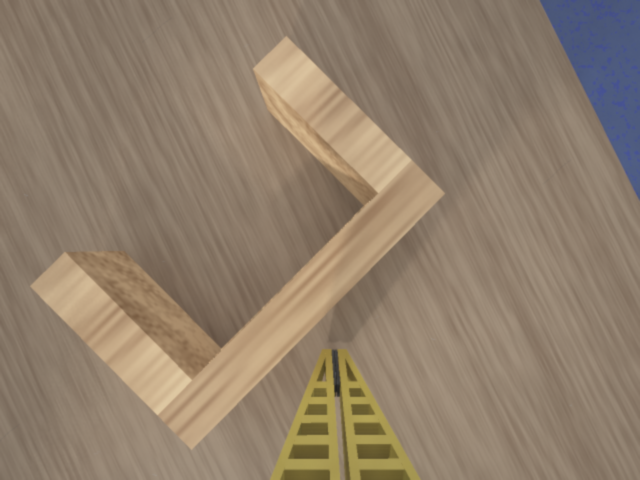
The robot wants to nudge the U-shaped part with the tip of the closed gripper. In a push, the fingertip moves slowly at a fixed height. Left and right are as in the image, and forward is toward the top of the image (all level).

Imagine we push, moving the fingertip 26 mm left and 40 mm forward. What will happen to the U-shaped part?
It slides along with almost no turn.
